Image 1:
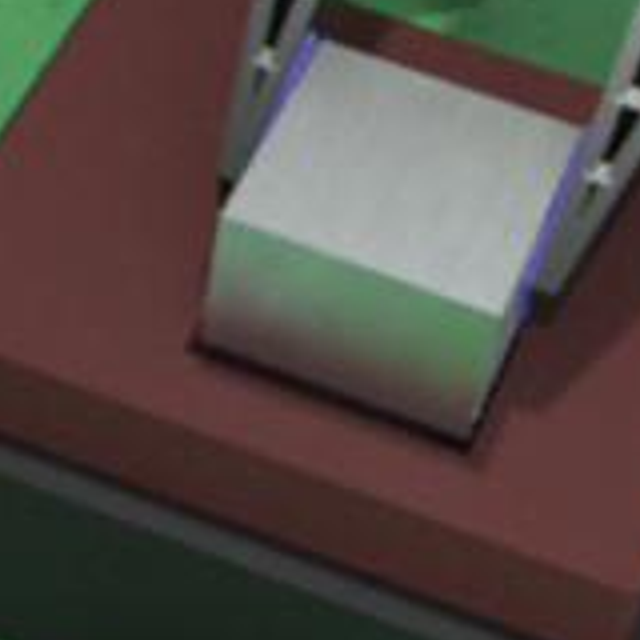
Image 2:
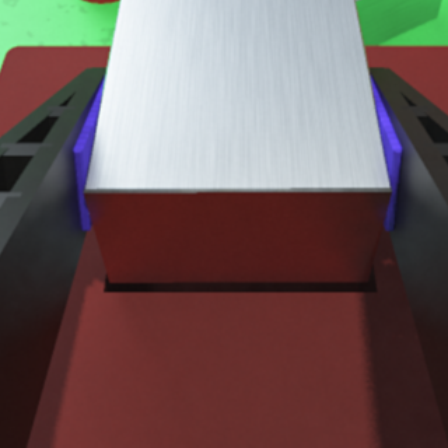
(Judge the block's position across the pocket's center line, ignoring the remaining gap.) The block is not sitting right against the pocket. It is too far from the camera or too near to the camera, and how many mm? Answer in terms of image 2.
Too near to the camera, by 1 mm.
